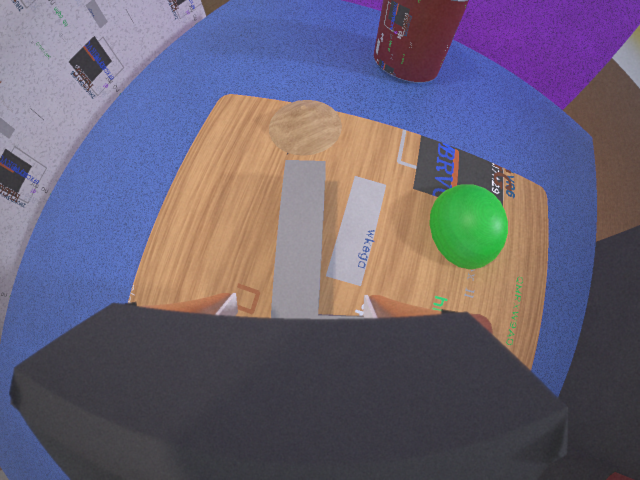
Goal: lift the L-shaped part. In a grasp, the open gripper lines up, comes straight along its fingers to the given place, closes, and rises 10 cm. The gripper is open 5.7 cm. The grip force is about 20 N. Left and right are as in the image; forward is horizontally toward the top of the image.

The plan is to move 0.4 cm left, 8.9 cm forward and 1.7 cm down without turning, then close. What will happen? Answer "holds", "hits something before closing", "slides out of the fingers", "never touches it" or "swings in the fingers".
never touches it

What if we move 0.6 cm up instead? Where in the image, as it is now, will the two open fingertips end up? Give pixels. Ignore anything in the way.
(232, 302) and (365, 304)

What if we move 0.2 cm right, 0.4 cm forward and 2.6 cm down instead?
(255, 297) and (359, 298)

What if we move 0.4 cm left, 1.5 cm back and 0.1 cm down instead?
(228, 333) and (354, 337)

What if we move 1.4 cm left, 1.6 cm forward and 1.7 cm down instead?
(222, 272) and (329, 274)
